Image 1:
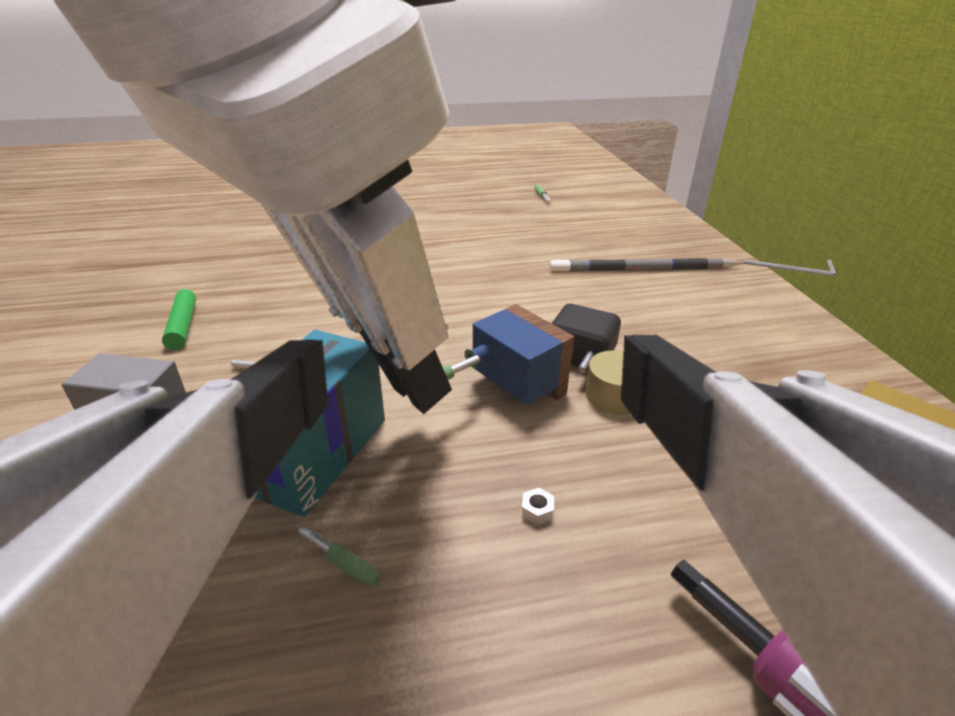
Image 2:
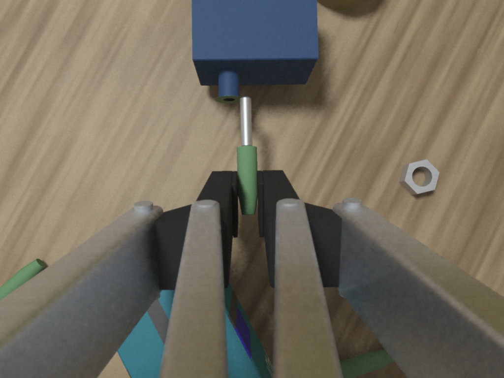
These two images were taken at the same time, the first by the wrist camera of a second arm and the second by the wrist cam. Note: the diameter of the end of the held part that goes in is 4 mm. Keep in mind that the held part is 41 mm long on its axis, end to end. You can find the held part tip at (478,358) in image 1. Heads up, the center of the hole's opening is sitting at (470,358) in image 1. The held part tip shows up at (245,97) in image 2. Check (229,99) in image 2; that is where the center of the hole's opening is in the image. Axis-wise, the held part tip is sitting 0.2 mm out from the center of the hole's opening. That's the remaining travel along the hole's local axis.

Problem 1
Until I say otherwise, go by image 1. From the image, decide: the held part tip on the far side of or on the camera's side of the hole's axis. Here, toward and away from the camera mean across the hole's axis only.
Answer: Camera's side

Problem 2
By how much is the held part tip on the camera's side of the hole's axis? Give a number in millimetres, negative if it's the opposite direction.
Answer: 6.3
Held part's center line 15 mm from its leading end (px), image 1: (454,369)
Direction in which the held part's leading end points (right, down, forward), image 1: [0.75, -0.34, 0.56]
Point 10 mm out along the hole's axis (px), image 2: (229,126)
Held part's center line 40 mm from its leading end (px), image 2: (248,210)
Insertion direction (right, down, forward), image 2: [-0.02, -1.00, 0.06]
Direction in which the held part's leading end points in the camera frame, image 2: [-0.03, -0.99, 0.10]
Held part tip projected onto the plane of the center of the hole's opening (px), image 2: (245,97)
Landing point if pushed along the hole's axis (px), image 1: (478,358)

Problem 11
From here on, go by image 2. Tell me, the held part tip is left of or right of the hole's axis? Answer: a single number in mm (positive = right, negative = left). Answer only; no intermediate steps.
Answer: 5.8

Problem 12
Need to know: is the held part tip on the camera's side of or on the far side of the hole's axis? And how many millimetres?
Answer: Camera's side, 3.0 mm

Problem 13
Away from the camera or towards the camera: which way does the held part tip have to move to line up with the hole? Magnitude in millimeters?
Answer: Away, 3.0 mm
